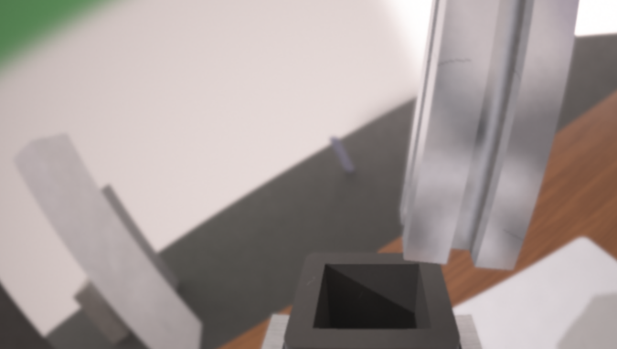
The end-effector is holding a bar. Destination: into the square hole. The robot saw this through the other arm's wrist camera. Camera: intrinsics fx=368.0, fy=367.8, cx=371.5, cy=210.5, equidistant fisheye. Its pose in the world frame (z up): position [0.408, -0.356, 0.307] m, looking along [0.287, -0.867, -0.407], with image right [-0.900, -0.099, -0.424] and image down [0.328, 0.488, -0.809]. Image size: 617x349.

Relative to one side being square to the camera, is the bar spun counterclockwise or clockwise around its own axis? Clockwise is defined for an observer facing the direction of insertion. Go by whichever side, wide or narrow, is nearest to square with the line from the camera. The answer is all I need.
counterclockwise

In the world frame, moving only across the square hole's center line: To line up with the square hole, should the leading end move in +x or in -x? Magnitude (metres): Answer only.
+x, 0.014 m

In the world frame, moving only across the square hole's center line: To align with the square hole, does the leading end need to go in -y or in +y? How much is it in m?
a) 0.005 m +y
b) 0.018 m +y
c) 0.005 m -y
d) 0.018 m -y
a

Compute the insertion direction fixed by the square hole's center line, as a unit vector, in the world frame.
[0.42, 0.07, -0.91]

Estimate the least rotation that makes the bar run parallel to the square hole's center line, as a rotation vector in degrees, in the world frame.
[0, 7, 0]

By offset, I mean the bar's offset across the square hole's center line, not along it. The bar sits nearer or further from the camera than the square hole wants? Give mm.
Further, 6 mm.

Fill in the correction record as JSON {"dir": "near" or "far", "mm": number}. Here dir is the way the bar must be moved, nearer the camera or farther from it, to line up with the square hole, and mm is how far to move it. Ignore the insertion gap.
{"dir": "near", "mm": 6}

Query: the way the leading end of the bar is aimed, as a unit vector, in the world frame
[0.52, 0.07, -0.85]

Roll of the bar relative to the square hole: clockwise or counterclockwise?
clockwise

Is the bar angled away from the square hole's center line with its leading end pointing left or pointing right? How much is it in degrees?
left, 7°

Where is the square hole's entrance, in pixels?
(372, 293)

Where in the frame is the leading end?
(451, 236)

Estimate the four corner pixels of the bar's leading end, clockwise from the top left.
(399, 208), (487, 219), (513, 270), (403, 259)

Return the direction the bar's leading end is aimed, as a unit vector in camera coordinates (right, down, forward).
[-0.11, 0.89, 0.44]

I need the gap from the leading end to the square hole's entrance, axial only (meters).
0.011 m

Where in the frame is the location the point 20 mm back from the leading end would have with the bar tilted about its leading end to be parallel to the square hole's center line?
(461, 136)

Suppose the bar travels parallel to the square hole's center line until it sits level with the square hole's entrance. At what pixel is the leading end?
(446, 280)

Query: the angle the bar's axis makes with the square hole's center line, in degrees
7°
